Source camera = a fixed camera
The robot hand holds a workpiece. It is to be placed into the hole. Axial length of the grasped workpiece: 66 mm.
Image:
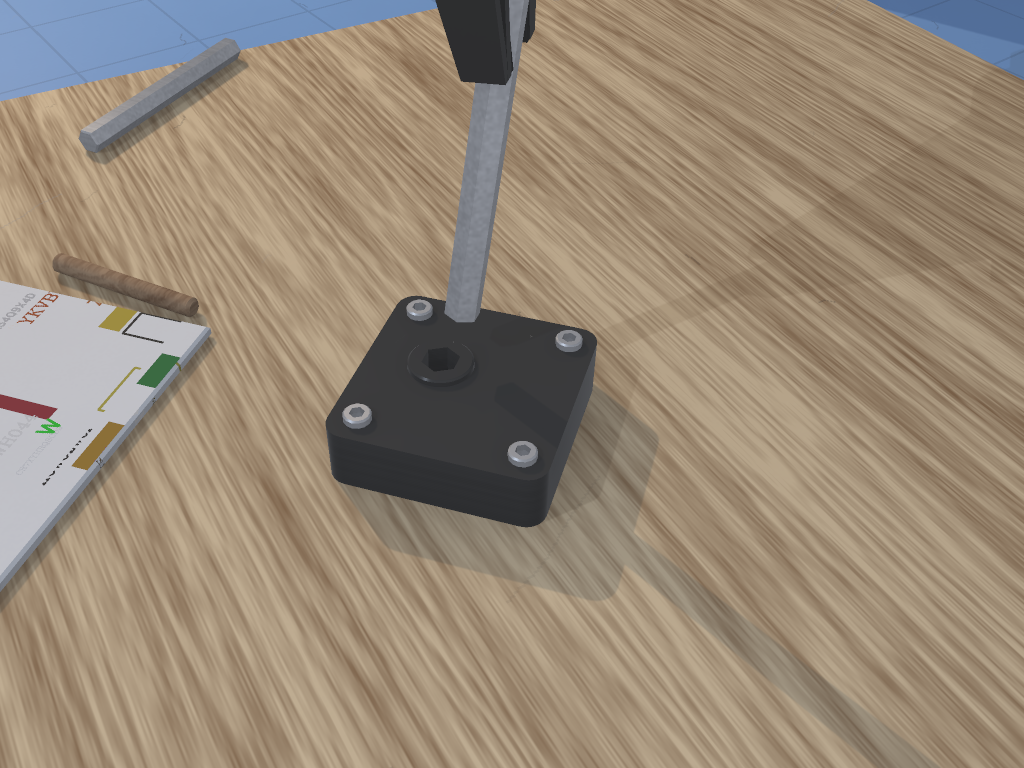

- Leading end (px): (461, 314)
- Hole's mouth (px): (440, 359)
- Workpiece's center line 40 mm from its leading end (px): (490, 121)
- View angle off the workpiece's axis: 57 degrees
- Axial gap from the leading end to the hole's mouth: 8 mm
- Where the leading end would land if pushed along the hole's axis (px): (462, 347)

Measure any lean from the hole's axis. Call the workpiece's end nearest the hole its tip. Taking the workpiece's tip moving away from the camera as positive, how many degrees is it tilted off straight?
-5°

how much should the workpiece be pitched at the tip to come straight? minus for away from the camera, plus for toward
-5°

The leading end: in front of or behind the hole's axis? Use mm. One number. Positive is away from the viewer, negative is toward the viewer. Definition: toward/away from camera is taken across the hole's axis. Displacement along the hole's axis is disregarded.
+3

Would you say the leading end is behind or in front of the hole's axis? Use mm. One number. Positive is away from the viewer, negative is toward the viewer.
+3

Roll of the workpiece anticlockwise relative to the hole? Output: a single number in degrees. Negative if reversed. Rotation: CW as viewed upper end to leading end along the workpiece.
0

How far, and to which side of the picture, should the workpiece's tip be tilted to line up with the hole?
8° to the right

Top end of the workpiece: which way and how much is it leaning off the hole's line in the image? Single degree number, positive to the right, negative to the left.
8°
